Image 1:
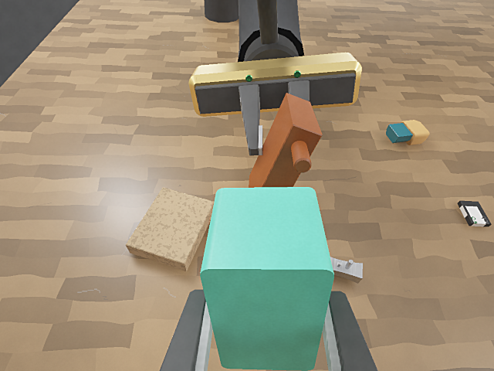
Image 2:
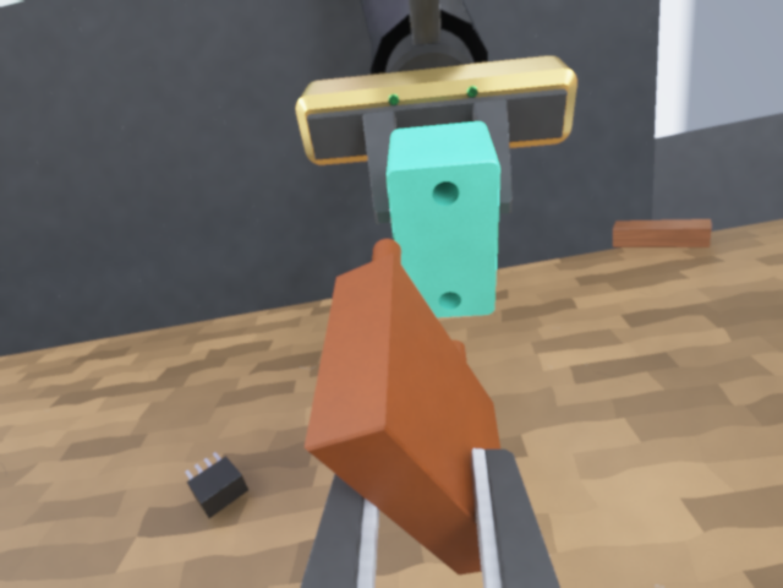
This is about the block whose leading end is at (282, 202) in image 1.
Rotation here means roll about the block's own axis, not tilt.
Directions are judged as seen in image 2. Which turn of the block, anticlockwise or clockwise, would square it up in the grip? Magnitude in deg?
clockwise, 25 deg
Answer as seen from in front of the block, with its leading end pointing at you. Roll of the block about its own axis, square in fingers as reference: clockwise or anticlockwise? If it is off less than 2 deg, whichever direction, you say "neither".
clockwise
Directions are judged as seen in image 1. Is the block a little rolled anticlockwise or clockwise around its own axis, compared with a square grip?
clockwise
